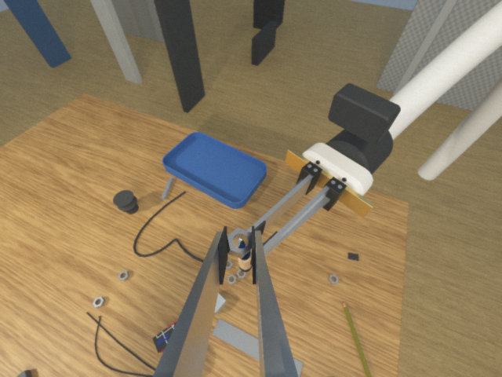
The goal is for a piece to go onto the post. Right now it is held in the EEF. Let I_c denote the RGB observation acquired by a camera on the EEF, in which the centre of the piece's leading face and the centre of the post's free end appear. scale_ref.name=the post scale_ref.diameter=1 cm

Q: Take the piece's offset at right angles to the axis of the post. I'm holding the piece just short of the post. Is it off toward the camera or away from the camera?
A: It's off toward the camera.

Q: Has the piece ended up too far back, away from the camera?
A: No

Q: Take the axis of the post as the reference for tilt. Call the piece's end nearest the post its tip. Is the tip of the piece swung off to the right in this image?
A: No.

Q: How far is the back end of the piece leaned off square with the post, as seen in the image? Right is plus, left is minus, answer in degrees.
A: 14°

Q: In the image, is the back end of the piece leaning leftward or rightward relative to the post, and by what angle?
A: Rightward, 14°

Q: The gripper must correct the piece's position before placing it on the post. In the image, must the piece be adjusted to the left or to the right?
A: To the right

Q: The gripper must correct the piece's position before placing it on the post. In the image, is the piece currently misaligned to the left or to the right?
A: To the left
